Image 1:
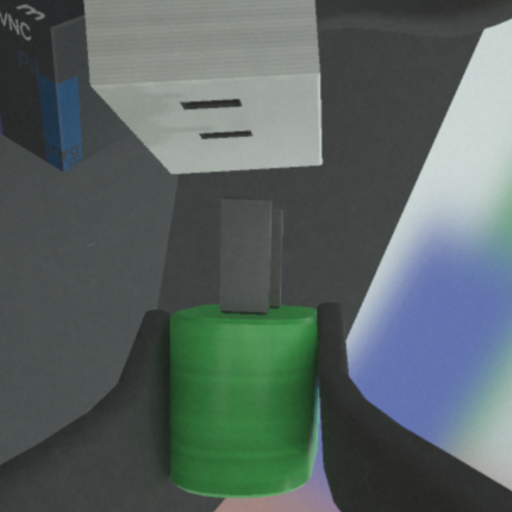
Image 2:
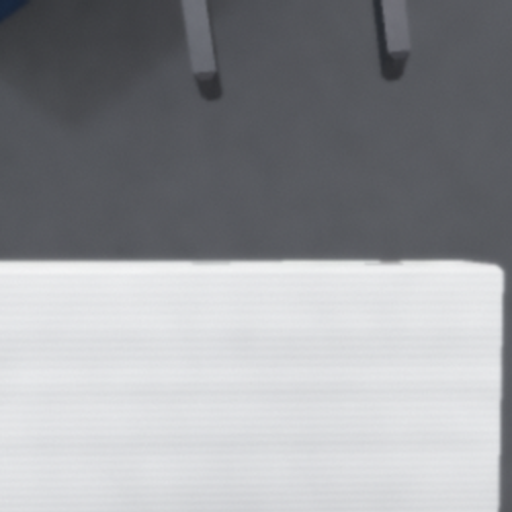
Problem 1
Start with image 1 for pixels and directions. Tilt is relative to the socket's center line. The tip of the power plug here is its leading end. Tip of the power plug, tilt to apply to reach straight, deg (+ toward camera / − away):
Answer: -7°

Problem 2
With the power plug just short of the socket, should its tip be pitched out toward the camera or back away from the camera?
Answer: Back away from the camera

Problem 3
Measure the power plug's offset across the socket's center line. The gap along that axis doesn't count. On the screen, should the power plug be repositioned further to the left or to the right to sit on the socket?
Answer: It should be repositioned further to the left.

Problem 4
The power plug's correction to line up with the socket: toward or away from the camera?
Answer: Away

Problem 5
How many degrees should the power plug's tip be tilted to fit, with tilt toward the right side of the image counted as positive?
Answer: -5°
